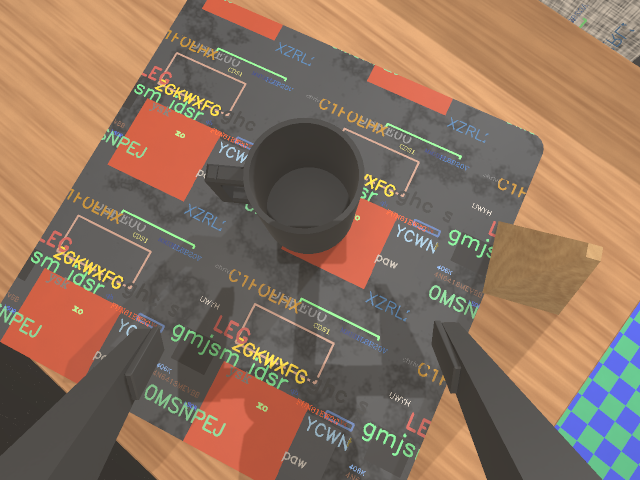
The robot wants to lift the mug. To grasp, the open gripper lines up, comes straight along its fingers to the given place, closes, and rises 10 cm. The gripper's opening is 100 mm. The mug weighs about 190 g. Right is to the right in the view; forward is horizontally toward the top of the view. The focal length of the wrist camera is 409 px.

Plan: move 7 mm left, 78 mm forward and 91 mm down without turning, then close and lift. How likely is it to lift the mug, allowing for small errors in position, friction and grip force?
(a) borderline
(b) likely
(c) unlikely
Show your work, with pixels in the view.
Open fingertips: (215, 201) and (376, 197)
Their height above the table: 76 mm
Way in: clear.
The fingers overlap it by 13 mm from their tips.
Width at the pads: 70 mm
Once gripped, the pads press on it about 20° from head-on.
Weight: about 190 g
Center of mass: (298, 195)
The pads can hold that.
Answer: b

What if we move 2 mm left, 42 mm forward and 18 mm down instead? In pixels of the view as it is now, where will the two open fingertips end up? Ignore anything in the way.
(181, 235) and (413, 230)

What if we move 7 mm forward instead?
(163, 318) and (431, 313)
